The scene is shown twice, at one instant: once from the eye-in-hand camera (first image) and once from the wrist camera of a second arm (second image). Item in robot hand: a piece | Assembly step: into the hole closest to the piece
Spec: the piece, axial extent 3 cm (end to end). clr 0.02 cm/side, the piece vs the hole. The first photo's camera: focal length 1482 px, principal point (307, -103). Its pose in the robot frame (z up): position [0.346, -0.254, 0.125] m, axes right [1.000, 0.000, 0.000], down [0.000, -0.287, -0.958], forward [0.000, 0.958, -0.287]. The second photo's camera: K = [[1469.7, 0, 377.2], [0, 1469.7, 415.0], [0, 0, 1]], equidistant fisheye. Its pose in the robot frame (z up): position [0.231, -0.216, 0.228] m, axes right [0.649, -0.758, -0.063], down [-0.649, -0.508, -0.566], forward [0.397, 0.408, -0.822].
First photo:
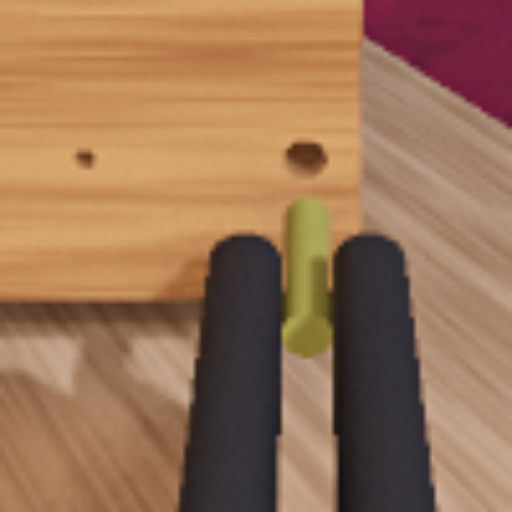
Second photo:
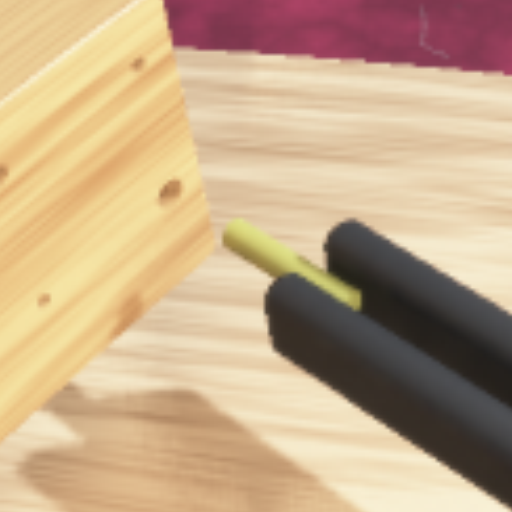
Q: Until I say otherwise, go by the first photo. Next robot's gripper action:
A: It's lined up and straight, so push it straight in.
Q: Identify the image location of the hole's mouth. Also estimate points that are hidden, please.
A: (305, 159)
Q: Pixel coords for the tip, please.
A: (307, 217)
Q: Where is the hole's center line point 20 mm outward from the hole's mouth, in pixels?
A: (304, 224)
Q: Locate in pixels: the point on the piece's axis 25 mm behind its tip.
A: (307, 313)
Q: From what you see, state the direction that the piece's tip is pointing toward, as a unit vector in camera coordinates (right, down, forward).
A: [0.00, -0.29, 0.96]
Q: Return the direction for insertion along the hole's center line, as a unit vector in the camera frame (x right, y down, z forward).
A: [0.00, -0.29, 0.96]
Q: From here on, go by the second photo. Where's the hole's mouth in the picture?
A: (170, 194)
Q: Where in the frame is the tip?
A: (233, 233)
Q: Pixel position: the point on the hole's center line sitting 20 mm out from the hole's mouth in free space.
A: (242, 239)
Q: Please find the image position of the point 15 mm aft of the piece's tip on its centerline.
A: (290, 269)
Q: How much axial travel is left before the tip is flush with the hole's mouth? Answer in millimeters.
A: 17 mm
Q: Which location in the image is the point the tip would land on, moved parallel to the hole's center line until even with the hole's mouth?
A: (171, 194)
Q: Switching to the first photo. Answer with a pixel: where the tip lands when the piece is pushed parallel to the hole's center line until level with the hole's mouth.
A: (307, 162)
